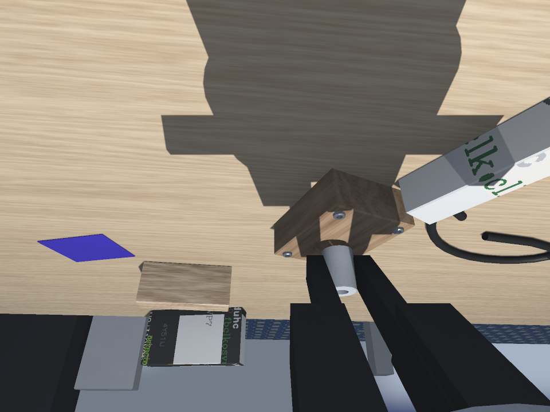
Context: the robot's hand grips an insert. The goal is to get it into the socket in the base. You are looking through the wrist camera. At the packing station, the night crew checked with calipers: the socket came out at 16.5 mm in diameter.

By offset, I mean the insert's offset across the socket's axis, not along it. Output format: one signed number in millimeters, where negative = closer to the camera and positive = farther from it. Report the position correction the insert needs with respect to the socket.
-2.9
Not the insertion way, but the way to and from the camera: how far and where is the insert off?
2.9 mm too far from the camera
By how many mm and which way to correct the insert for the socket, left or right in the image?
2.9 mm left
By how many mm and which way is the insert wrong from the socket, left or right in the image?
2.9 mm right
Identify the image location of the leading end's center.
[336, 251]
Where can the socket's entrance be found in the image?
[330, 247]
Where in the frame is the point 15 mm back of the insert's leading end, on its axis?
[339, 278]
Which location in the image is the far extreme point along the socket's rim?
[331, 253]
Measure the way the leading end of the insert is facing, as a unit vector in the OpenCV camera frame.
[0.00, -0.86, 0.51]
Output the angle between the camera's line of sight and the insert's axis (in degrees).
67.2
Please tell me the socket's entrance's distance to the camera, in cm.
18.1 cm
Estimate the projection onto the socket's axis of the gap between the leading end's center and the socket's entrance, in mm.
1.4
